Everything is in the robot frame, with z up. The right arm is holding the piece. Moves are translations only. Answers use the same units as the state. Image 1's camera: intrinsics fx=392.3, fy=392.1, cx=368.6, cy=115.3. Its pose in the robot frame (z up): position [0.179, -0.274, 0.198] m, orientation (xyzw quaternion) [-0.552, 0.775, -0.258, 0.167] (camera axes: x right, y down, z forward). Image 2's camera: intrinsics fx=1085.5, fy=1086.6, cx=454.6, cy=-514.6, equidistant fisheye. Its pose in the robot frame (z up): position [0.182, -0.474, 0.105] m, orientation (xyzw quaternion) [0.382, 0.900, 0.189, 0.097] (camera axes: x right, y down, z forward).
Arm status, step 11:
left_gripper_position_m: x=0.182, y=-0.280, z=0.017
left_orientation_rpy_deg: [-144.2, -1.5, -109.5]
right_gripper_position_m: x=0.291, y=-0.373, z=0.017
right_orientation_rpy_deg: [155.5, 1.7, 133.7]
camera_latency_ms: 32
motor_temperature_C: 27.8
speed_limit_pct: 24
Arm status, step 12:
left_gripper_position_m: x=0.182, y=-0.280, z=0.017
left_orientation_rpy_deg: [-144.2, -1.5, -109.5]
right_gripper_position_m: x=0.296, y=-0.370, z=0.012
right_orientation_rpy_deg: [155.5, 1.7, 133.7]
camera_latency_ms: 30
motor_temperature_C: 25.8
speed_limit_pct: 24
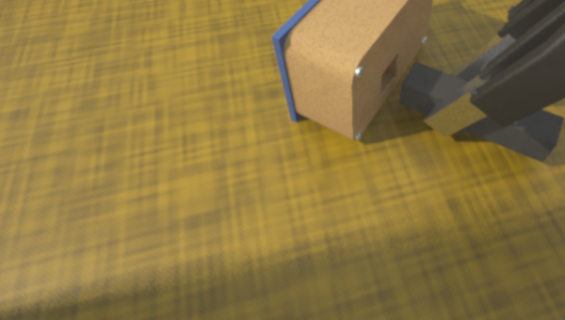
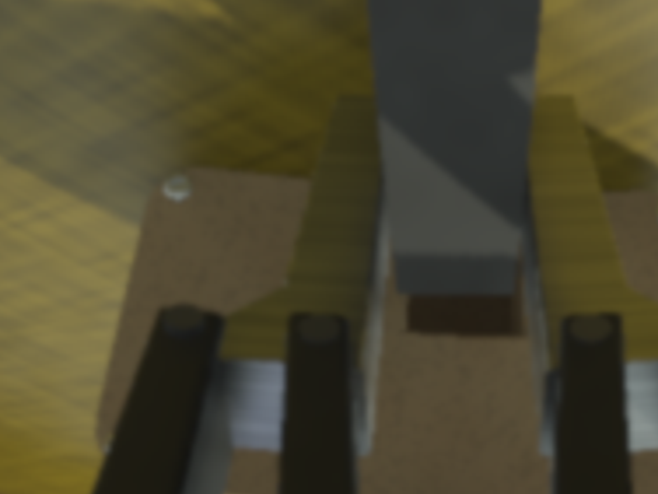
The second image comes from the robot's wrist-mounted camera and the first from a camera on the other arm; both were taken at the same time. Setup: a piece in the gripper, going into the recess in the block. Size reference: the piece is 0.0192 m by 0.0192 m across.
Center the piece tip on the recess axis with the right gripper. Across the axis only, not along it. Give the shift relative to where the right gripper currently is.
x=-0.002, y=0.002, z=0.003
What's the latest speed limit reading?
24%
